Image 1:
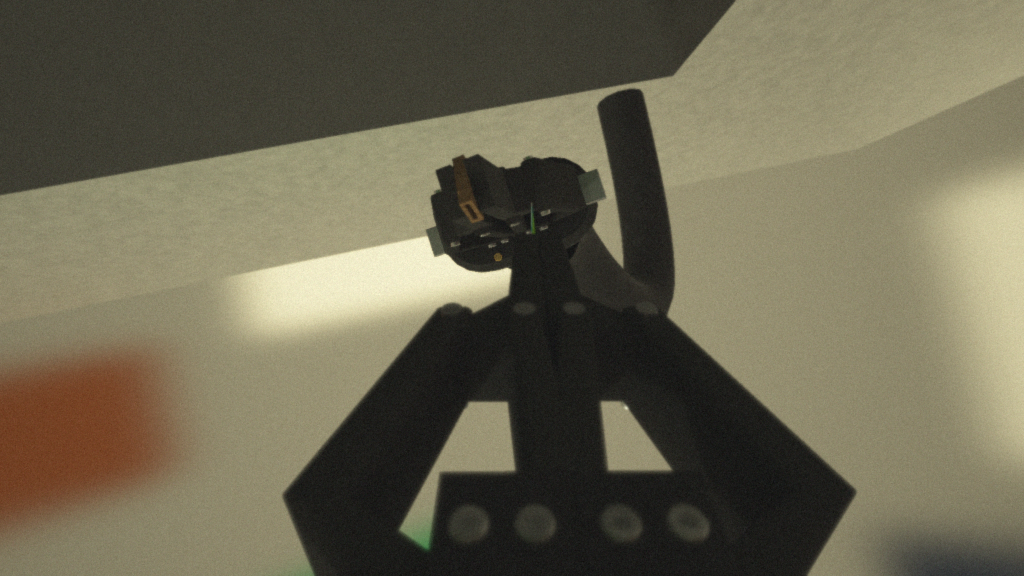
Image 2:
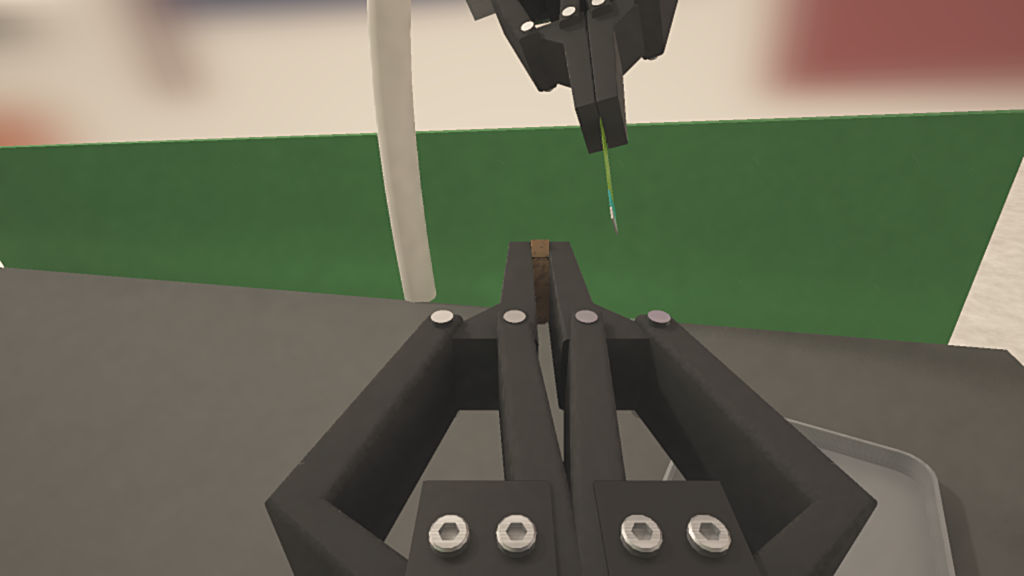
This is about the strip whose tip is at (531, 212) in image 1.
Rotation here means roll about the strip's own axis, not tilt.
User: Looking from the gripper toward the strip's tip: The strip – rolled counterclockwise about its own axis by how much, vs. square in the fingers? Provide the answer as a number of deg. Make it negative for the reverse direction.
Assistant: 0

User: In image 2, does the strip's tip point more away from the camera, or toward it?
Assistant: Toward
